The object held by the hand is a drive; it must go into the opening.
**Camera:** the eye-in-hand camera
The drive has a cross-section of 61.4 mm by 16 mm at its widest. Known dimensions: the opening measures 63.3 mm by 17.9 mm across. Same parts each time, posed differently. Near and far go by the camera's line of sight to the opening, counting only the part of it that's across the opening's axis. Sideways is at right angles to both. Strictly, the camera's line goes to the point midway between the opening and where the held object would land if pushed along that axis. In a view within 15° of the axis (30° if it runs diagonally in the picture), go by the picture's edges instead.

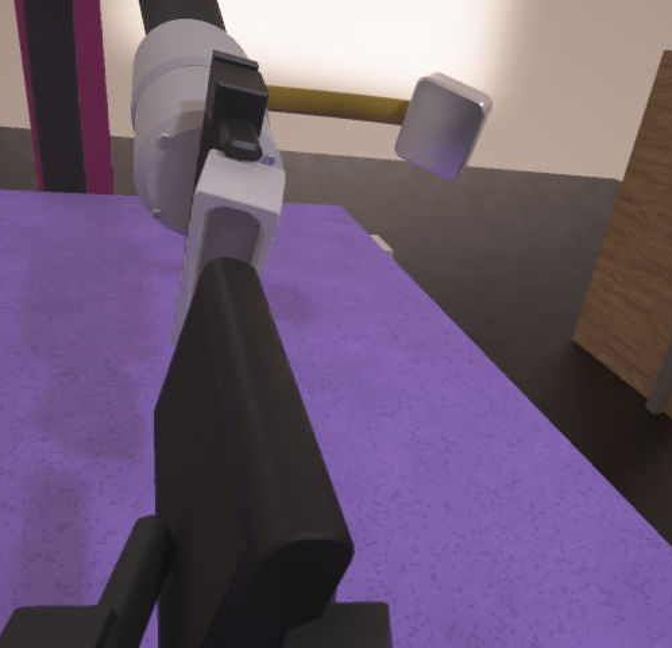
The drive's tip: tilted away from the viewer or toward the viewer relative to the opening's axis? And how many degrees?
17 degrees away
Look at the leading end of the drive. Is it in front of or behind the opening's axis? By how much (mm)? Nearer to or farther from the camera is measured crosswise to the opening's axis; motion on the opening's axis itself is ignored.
4 mm in front
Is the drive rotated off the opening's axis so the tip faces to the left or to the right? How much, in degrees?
11 degrees left
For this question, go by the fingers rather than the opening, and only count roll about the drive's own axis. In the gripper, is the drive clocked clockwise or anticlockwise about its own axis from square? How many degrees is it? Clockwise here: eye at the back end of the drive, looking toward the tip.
29 degrees clockwise
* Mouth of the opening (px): (220, 284)
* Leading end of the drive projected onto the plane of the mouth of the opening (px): (221, 275)
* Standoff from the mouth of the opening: 34 mm

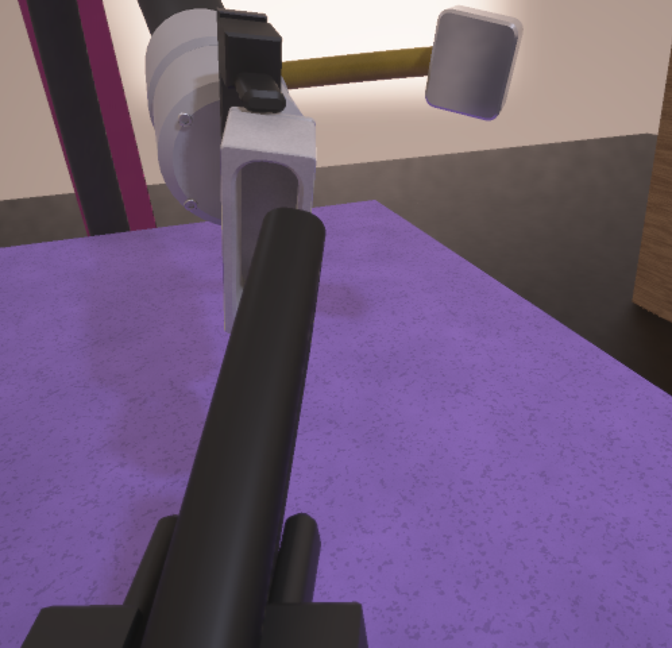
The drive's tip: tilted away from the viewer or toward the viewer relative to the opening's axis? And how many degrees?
6 degrees toward
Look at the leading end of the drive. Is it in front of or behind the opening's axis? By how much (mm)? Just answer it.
4 mm in front
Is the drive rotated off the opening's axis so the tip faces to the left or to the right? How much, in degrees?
7 degrees right
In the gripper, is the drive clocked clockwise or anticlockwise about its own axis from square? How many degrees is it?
14 degrees clockwise
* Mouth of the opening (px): (265, 255)
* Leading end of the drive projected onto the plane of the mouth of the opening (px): (291, 247)
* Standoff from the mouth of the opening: 22 mm

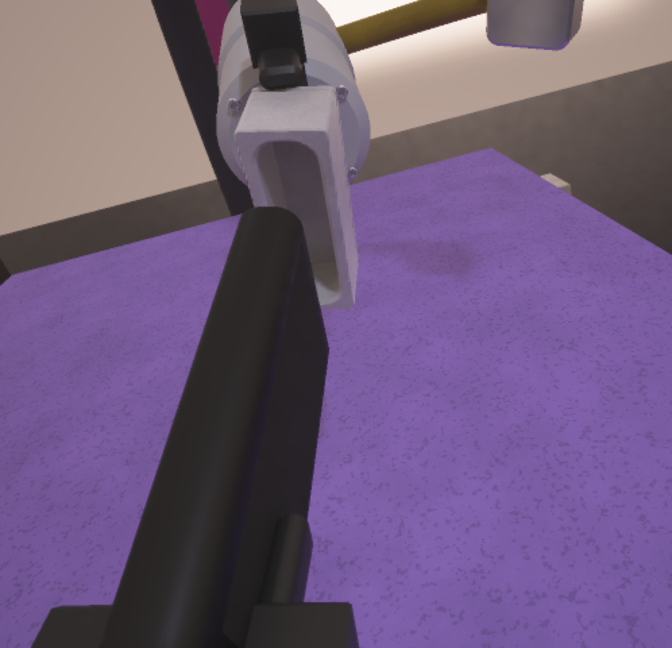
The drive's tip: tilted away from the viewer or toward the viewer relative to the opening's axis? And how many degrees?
0 degrees
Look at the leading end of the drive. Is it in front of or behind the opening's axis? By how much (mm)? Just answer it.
0 mm
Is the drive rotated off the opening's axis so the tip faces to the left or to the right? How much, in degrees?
0 degrees
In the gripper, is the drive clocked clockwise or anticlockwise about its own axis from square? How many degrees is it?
0 degrees
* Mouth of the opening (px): (302, 233)
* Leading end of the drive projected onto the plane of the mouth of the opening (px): (302, 233)
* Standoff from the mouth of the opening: 27 mm

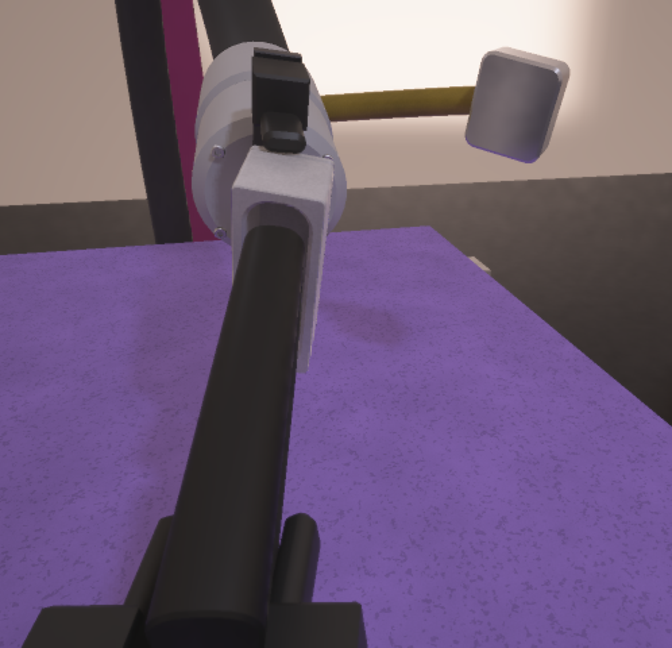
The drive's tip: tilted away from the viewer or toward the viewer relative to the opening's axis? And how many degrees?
2 degrees away
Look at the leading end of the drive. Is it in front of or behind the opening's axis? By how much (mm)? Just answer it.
3 mm in front
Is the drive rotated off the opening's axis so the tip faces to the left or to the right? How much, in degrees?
4 degrees left
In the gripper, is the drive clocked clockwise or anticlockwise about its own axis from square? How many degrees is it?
12 degrees clockwise
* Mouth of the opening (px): (274, 293)
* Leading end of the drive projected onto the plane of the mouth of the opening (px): (279, 288)
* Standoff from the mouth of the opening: 12 mm

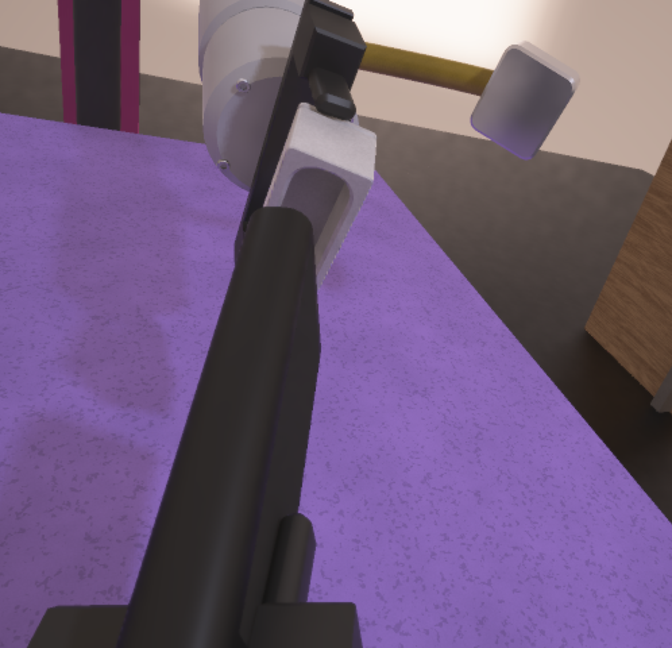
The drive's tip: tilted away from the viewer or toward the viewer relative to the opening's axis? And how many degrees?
0 degrees
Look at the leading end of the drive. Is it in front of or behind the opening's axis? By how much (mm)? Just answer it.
6 mm in front
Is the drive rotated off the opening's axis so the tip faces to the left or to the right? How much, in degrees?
0 degrees
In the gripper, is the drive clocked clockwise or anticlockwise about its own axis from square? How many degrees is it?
6 degrees clockwise
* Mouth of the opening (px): (294, 250)
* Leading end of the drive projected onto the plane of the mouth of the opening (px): (301, 236)
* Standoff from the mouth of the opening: 25 mm

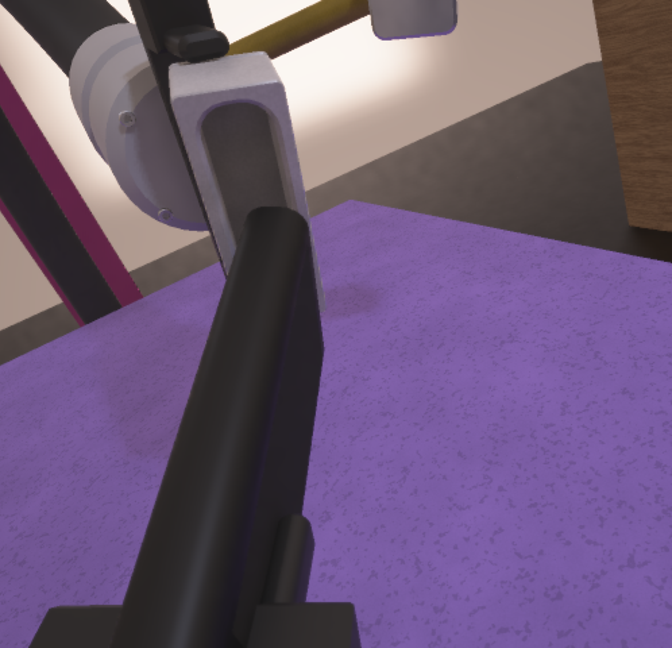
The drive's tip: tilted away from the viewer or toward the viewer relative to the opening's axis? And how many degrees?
6 degrees toward
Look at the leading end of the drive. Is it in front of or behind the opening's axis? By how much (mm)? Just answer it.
20 mm behind
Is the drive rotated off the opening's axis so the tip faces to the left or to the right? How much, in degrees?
20 degrees right
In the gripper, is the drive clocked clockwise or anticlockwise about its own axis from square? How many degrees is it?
4 degrees clockwise
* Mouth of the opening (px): (262, 222)
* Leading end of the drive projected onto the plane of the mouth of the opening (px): (285, 280)
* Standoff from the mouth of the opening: 7 mm

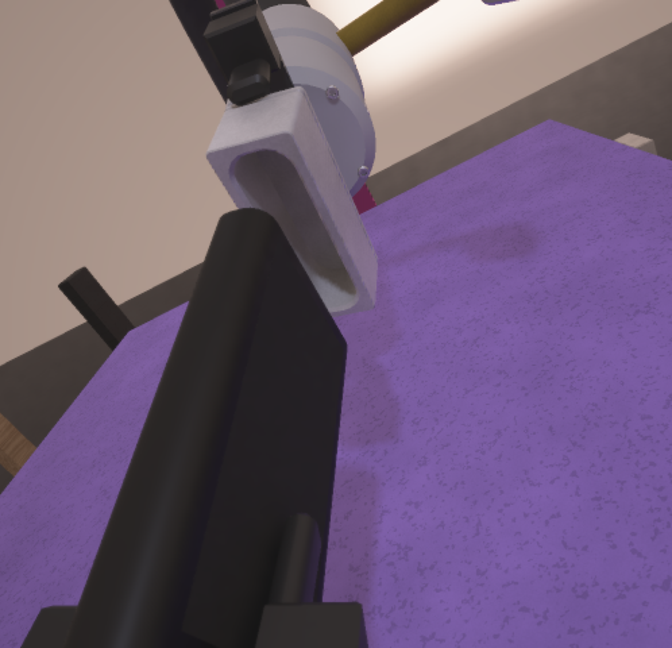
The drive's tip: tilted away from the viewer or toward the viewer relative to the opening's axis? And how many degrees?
0 degrees
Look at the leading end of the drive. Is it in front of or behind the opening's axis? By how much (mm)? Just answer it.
0 mm
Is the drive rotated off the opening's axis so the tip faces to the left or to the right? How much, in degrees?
0 degrees
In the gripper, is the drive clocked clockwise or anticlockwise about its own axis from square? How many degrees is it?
14 degrees anticlockwise
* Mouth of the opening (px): (300, 241)
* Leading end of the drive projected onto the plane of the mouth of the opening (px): (300, 242)
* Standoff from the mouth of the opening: 22 mm

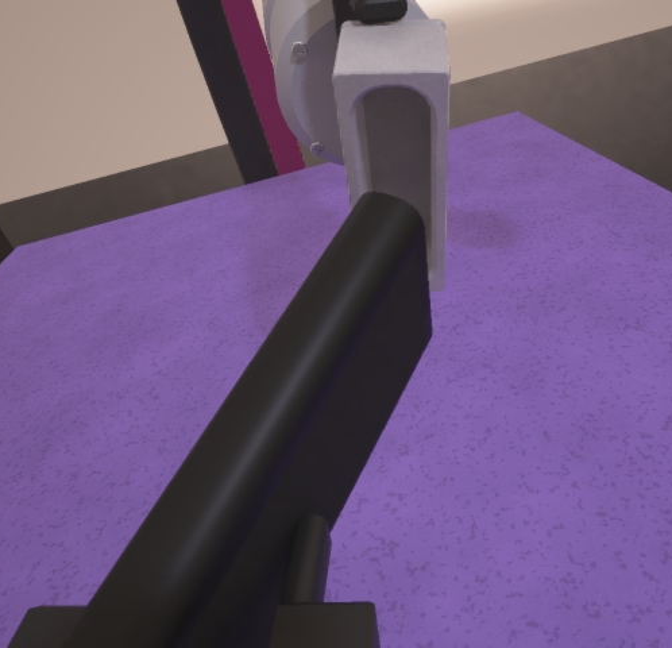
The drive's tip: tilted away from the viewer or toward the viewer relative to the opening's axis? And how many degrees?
12 degrees toward
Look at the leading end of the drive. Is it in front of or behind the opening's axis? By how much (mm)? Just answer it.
9 mm behind
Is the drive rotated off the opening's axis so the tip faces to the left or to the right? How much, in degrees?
25 degrees right
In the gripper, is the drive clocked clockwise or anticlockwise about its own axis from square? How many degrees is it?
2 degrees anticlockwise
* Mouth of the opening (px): (398, 202)
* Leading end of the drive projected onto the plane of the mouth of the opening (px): (402, 228)
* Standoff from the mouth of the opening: 18 mm
